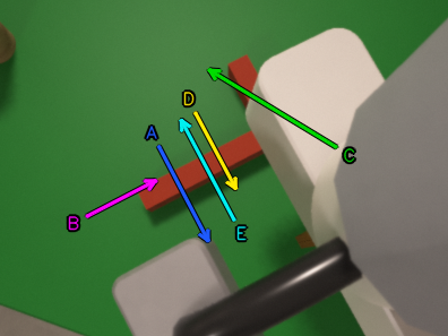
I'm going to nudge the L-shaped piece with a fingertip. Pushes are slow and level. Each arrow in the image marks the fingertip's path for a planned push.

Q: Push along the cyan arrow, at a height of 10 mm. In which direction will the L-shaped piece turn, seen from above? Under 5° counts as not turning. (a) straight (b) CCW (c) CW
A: c
